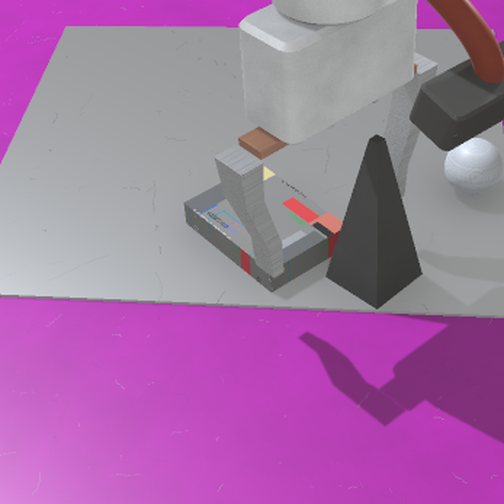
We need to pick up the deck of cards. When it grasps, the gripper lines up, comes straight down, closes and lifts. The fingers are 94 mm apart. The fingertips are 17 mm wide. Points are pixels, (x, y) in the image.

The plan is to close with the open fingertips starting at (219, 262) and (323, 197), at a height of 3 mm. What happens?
It's held firmly, and lifts cleanly.
